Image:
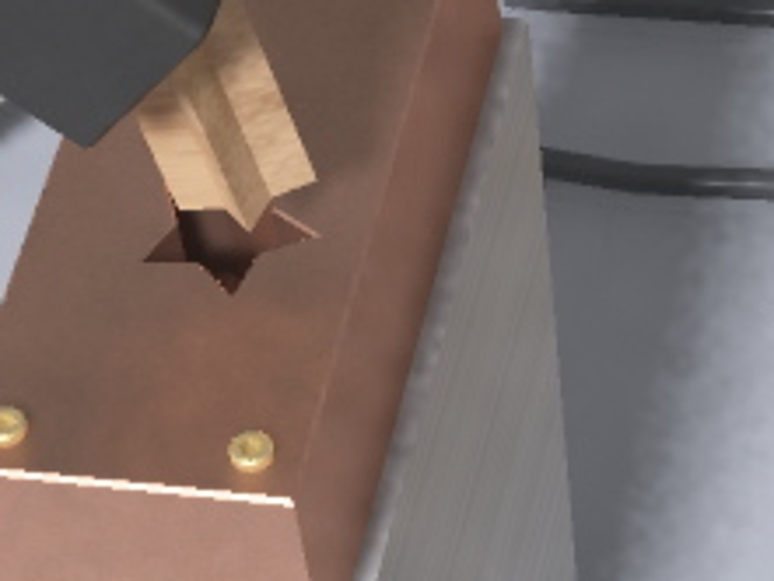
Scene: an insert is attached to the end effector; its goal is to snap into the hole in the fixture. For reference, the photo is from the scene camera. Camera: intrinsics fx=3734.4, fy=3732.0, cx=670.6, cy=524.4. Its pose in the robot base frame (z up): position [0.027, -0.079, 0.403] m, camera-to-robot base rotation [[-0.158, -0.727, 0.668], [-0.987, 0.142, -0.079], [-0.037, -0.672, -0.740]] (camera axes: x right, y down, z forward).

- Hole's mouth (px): (225, 226)
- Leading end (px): (248, 182)
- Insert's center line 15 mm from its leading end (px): (205, 83)
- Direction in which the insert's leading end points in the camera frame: [0.20, 0.59, 0.78]
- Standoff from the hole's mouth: 10.5 mm
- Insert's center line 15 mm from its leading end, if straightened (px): (228, 78)
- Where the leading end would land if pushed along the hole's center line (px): (262, 250)
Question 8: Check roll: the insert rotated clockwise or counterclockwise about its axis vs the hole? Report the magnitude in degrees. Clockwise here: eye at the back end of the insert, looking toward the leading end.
Clockwise, 3 deg
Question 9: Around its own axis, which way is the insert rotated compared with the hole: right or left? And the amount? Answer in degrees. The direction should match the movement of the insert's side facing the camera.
Left, 3 deg
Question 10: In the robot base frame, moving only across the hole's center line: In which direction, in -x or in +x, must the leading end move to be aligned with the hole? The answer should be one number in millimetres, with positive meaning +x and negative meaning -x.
4.3
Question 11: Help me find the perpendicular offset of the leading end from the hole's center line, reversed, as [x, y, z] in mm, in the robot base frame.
[4.3, 3.6, 0.2]
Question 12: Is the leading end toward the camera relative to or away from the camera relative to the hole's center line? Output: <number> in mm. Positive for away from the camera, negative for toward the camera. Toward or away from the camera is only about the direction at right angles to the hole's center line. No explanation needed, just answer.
-4.5
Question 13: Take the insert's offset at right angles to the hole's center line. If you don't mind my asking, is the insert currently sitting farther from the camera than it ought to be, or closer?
closer
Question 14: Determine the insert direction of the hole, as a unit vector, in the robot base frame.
[0.07, -0.02, -1.00]
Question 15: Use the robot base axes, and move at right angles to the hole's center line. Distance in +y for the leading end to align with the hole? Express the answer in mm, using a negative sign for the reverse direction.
3.6
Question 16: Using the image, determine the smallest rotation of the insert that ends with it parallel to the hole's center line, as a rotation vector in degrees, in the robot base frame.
[9, 0, 1]
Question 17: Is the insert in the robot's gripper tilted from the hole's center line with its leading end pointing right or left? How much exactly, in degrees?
Right, 9 deg
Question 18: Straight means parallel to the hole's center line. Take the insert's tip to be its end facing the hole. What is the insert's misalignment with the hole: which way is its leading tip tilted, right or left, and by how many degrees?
Right, 9 degrees
